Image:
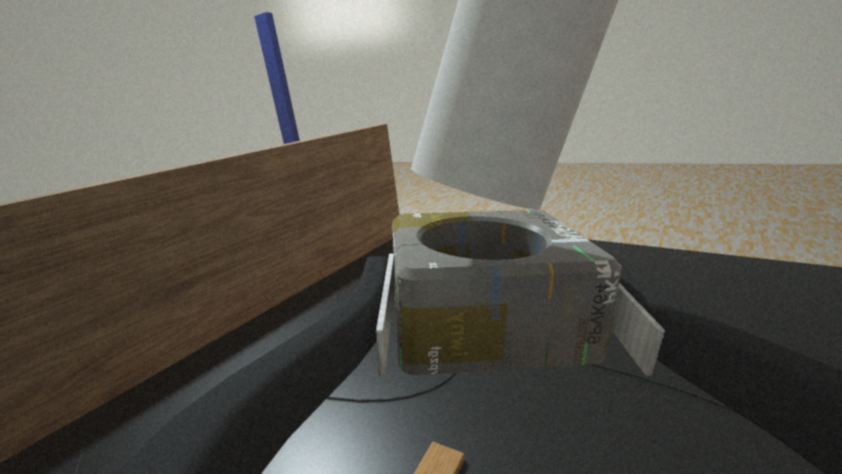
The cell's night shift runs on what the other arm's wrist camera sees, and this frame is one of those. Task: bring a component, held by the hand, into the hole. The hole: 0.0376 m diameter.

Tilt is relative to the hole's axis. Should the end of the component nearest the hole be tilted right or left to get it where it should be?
right
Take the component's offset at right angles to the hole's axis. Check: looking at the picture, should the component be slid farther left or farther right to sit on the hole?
Farther right
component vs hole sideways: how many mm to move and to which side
2.8 mm, right
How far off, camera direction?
9.8 mm too close to the camera.
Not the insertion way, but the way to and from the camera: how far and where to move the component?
9.8 mm farther from the camera
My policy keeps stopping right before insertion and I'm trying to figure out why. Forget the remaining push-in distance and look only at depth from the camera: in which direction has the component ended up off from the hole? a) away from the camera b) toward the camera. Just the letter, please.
b
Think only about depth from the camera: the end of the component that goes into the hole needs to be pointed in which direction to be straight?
Away from the camera
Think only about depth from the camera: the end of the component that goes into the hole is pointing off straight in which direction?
Toward the camera
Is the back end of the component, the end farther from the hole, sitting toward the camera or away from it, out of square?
Away from it
